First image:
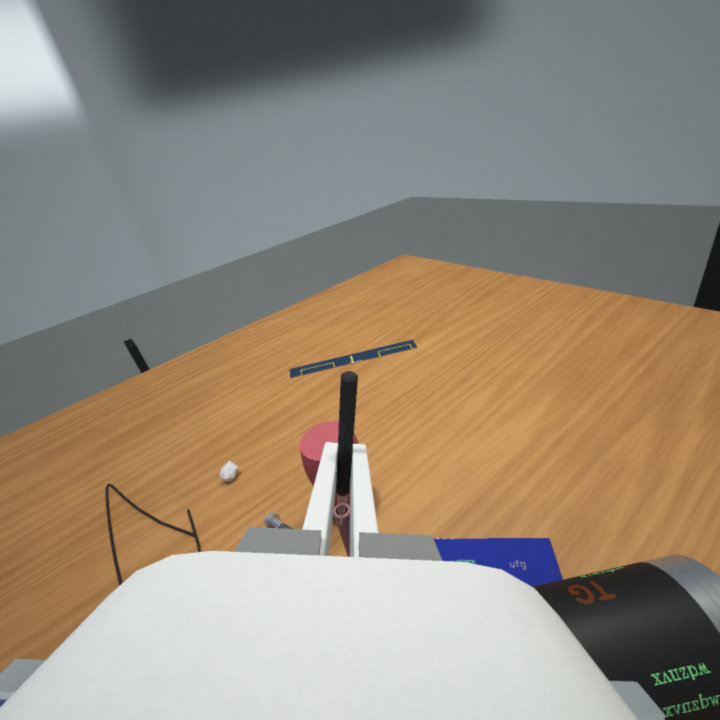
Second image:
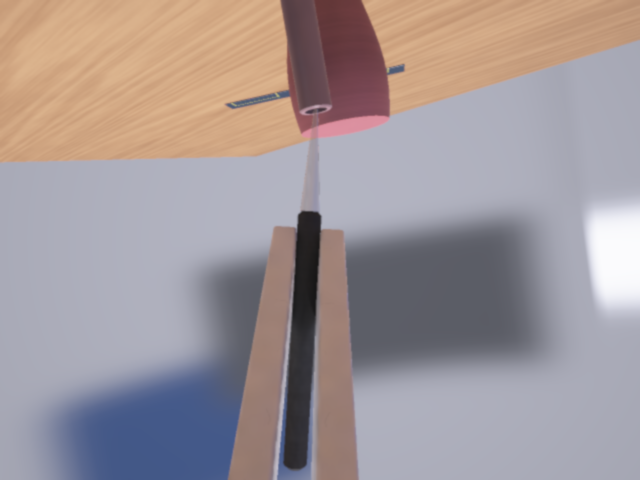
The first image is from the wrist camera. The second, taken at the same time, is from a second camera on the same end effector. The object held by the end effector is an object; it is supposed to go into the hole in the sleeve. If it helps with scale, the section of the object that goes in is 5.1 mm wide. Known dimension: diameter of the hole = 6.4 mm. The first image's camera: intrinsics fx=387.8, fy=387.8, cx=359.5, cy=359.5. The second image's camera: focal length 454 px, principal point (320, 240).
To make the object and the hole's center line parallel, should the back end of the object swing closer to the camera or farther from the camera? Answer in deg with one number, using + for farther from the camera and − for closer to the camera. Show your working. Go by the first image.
Tip at (340, 524)
50 mm back along its center line: (344, 456)
If it were straight, that would be at (317, 452)
The difference has a component of 9.8 px closer to the camera
At about 1.69 px/mm, that's 9.8 / 1.69 = 5.8 mm
Its back end leans asin(5.8 / 50) = 7° that way, so its tip points farther from the camera
So: +7
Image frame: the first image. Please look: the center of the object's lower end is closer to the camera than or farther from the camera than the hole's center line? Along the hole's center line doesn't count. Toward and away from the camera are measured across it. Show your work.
The first image: tip at (340, 524), hole at (341, 510)
The second image: tip at (316, 109), hole at (316, 110)
Let g be the gap along the axis, d the offset away from the first image's camera, and s the offset to the right in the first image
s ≈ -2.6 mm
In the first image it looks -6.3 mm out along the axis: 0.62 g + 0.78 d + 0.01 s = -6.3
In the second image it looks -0.4 mm out along the axis: 0.98 g + 0.2 d + 0.05 s = -0.4
Solving: g = 1.6 mm, d = -9.3 mm
So: Closer
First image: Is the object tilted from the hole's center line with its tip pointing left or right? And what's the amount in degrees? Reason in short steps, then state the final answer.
Tip at (340, 524)
50 mm back along its center line: (344, 456)
If it were straight, that would be at (317, 452)
The difference has a component of 24.7 px right
At about 2.41 px/mm, that's 24.7 / 2.41 = 10.2 mm
Its back end leans asin(10.2 / 50) = 12° that way, so its tip points left
So: 12° left
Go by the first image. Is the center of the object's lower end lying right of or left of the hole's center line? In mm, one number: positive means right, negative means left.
-2.6
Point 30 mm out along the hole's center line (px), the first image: (329, 470)
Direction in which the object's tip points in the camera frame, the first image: [-0.06, 0.82, 0.57]
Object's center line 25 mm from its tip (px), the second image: (310, 206)
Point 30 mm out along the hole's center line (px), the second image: (334, 217)
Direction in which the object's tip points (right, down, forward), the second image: [0.06, -1.00, -0.01]
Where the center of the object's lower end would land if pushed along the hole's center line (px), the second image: (314, 102)
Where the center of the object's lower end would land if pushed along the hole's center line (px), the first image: (341, 526)
